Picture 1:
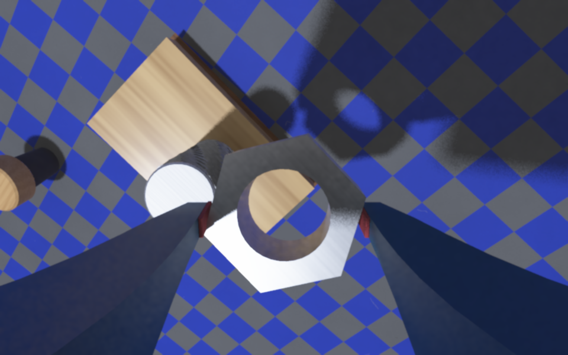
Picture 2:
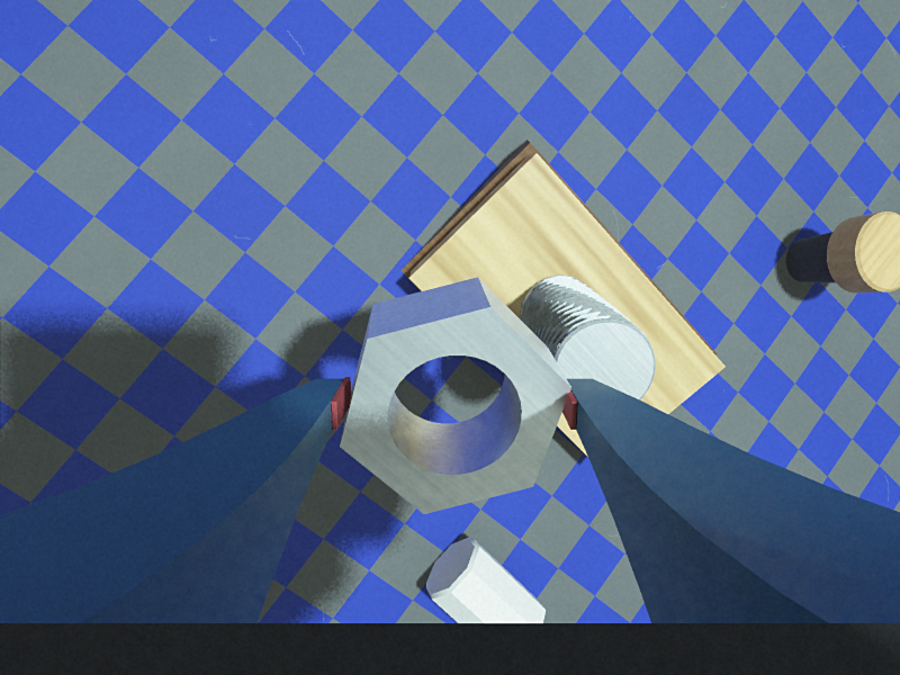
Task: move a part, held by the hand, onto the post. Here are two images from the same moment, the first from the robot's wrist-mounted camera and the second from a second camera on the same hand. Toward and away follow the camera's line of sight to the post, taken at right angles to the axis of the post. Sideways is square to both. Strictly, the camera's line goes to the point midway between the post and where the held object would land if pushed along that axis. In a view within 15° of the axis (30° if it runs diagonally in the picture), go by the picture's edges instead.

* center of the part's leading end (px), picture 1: (288, 201)
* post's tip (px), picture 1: (179, 197)
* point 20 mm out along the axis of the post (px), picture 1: (160, 217)
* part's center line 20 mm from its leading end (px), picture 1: (283, 215)
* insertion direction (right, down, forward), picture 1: [0.02, -0.21, 0.98]
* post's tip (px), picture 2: (604, 370)
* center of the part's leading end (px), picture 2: (448, 372)
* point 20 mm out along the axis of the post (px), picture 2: (631, 404)
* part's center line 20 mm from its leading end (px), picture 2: (455, 416)
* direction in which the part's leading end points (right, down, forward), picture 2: [-0.07, -0.36, 0.93]
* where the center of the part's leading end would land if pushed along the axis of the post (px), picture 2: (448, 369)
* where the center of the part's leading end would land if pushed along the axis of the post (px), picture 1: (288, 199)
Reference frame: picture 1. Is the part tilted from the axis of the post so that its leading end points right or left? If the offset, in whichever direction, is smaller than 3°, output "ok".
right
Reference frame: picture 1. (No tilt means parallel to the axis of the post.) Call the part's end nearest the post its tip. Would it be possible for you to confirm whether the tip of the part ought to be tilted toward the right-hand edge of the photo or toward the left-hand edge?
It ought to be tilted toward the left-hand edge.
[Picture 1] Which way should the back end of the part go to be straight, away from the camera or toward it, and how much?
Away from the camera, 3 degrees.
